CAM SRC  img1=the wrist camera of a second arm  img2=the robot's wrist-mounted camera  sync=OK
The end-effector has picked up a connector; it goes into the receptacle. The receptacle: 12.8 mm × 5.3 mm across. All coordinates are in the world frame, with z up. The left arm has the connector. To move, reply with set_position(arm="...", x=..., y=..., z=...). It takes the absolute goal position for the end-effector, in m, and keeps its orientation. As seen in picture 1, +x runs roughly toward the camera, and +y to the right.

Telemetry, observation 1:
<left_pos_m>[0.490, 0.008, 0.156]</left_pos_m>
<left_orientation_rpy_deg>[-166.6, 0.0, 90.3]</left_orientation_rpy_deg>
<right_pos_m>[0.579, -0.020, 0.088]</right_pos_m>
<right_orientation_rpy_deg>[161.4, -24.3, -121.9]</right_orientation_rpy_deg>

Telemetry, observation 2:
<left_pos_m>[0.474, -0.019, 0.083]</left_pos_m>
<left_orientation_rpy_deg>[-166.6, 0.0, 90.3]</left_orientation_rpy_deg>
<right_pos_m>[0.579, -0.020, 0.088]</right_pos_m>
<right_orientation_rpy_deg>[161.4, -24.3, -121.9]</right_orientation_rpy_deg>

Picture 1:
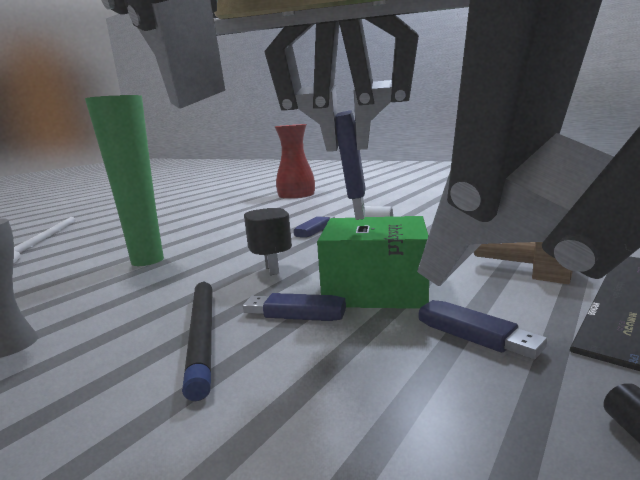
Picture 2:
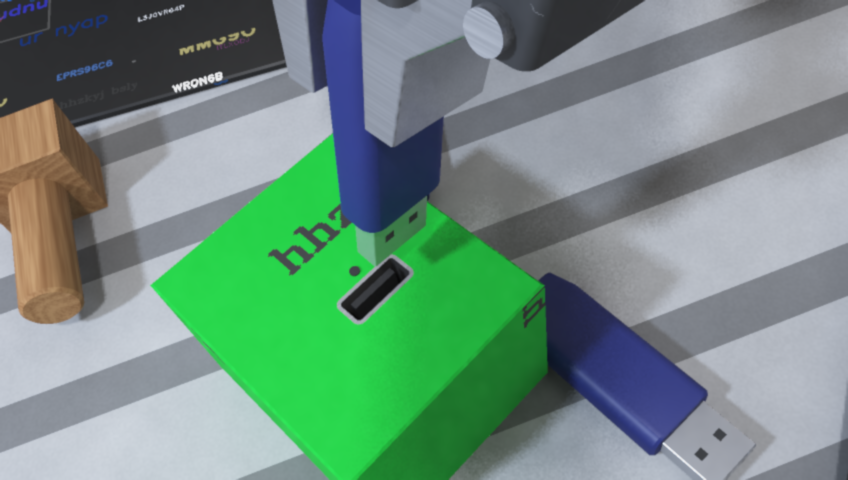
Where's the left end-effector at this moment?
[0.474, -0.019, 0.083]

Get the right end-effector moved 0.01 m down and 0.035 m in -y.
set_position(arm="right", x=0.579, y=-0.055, z=0.078)

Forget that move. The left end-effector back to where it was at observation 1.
set_position(arm="left", x=0.490, y=0.008, z=0.156)
